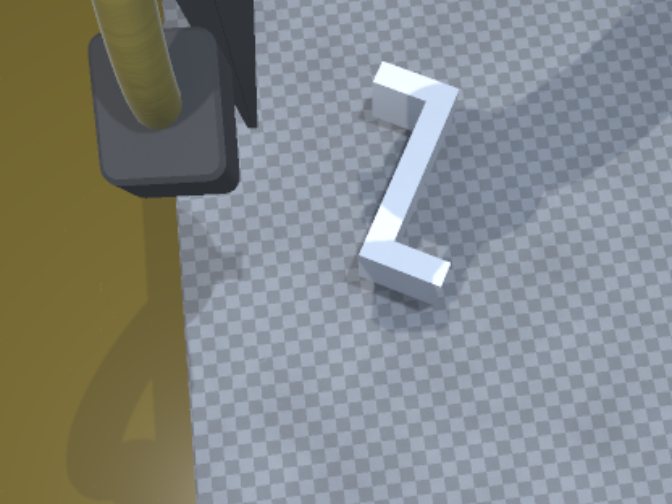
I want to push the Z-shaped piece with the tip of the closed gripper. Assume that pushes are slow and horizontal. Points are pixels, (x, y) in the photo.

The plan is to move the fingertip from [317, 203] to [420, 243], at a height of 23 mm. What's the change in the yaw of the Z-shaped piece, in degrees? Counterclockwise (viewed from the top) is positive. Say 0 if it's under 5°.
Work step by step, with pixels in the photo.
In the photo, it goes mostly right.
The center of mass is at [408, 183]. Projected to the push's height, it's at [409, 179].
The push's line passes below the center of mass.
Pushing right, below the center of mass, turns it counterclockwise.
Answer: 22
